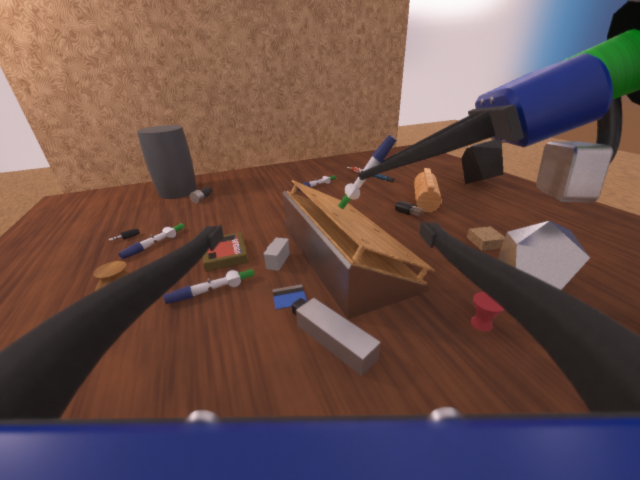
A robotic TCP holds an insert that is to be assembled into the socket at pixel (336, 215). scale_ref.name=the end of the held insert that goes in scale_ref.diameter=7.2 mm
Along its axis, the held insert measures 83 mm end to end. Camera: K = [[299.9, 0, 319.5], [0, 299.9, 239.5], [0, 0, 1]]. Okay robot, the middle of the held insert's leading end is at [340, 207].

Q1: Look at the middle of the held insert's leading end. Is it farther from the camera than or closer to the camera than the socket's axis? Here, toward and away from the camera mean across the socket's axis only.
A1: farther
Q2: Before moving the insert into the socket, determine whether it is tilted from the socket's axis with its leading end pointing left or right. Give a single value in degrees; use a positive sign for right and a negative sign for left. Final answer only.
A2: -9
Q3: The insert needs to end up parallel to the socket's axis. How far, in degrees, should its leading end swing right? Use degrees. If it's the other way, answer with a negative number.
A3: 9
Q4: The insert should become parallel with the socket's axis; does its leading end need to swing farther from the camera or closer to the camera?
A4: closer
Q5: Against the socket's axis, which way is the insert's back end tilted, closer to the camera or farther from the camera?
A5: closer
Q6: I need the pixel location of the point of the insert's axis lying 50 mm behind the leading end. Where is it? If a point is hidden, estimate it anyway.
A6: [370, 166]
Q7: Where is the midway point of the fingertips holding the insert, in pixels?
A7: [360, 175]
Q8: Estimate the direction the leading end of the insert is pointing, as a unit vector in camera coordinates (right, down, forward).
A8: [-0.54, 0.71, 0.44]
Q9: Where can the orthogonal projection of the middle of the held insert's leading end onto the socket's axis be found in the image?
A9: [339, 210]
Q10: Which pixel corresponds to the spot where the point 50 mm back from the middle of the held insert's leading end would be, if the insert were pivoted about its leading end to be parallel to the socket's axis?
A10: [364, 162]
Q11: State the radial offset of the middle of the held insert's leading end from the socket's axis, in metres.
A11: 0.0225 m
